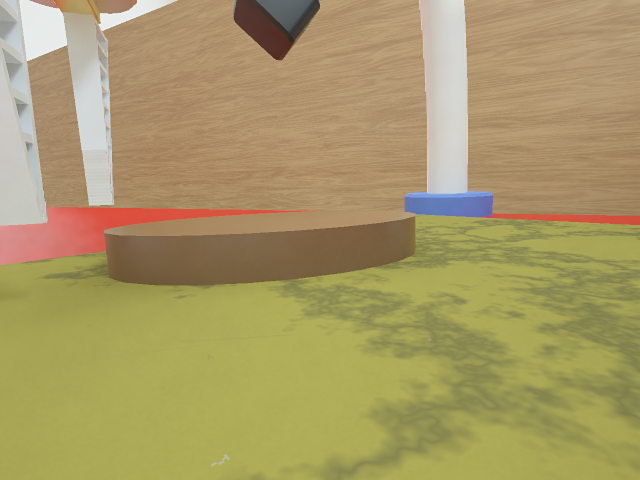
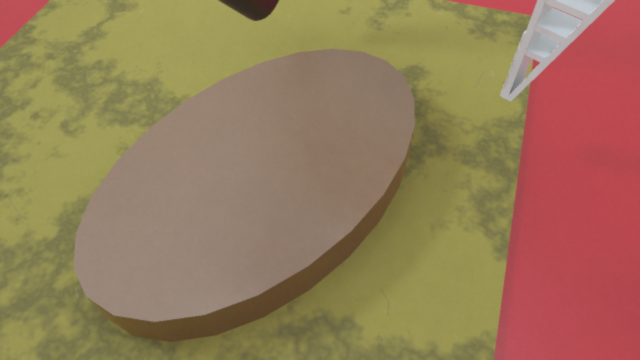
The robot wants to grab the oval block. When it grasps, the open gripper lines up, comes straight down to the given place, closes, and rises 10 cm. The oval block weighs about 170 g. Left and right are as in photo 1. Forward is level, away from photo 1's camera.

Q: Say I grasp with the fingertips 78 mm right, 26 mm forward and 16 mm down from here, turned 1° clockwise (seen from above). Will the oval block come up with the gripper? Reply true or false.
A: true
